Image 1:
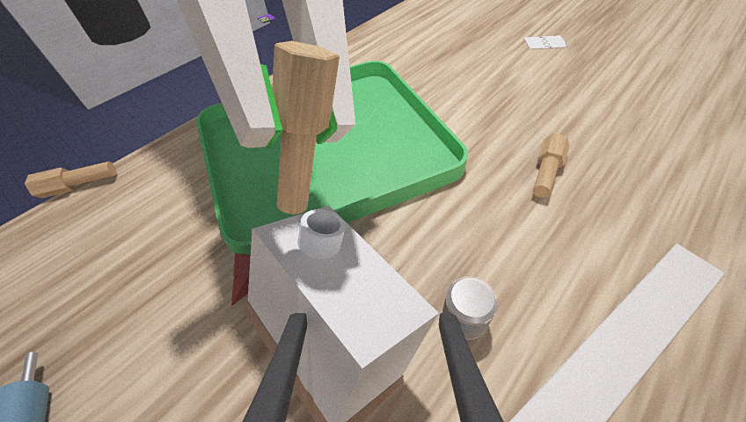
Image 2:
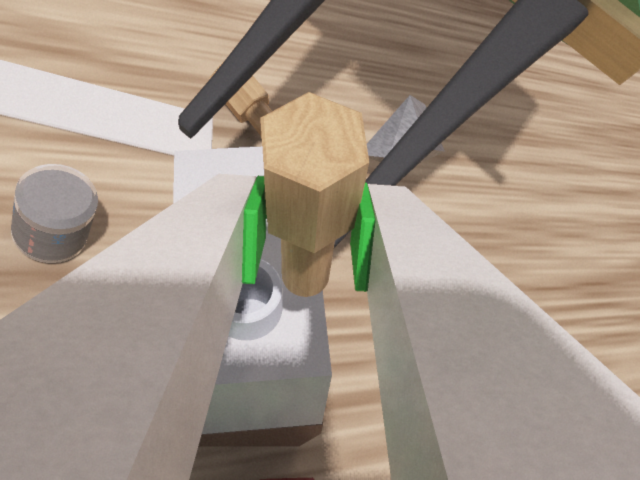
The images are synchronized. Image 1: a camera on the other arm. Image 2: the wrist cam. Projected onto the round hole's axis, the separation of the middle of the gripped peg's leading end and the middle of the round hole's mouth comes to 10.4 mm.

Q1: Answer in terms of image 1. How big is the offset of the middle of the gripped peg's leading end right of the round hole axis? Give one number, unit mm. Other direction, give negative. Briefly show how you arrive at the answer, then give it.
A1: Leading end at (292, 205), round hole at (323, 222)
Gap along the axis ≈ 10.4 mm
Pushed straight in, it lands at (288, 228)
Its miss has a component of 33.2 px left
Scale that way ≈ 2.76 px/mm
Offset = 33.2 / 2.76 = 12.0 mm
=> -12.0
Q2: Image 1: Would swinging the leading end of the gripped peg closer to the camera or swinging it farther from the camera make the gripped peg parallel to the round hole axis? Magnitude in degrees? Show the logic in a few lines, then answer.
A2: If it were straight, the gripped peg would be seen about 52° from end-on
It's seen about 56° from end-on
Its tail end leans 56 - 52 = 4° farther from the camera, so its leading end points closer to the camera
=> farther, 4°
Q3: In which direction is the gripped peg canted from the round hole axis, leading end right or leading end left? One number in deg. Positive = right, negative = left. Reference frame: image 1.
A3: 2
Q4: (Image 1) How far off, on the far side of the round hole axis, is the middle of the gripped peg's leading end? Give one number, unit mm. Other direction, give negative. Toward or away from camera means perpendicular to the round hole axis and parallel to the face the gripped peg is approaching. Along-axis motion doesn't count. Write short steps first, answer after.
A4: Image 1: leading end at (292, 205), round hole at (323, 222)
Image 2: leading end at (305, 274), round hole at (245, 288)
Let g be the gap along the axis, d the offset away from image 1's camera, and s the offset to the right in image 1
s ≈ -12.0 mm
In image 1 it looks 3.6 mm out along the axis: 0.77 g + 0.63 d + 0.04 s = 3.6
In image 2 it looks 1.3 mm out along the axis: 0.44 g - 0.65 d + 0.62 s = 1.3
Solving: g = 10.5 mm, d = -6.3 mm
=> -6.3
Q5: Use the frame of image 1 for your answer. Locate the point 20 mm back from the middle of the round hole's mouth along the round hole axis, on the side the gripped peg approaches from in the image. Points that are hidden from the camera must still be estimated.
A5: (333, 178)
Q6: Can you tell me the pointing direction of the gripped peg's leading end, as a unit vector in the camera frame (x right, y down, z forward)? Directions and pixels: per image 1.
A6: [-0.21, 0.82, 0.54]
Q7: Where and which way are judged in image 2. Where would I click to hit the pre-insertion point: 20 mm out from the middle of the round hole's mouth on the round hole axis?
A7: (240, 244)
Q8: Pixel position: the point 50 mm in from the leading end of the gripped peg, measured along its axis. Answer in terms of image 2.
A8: (314, 138)
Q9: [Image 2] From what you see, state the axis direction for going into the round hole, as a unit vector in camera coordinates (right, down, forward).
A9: [-0.05, 0.50, 0.86]
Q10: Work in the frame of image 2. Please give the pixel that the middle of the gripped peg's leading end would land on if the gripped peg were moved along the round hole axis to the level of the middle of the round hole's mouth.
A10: (304, 295)
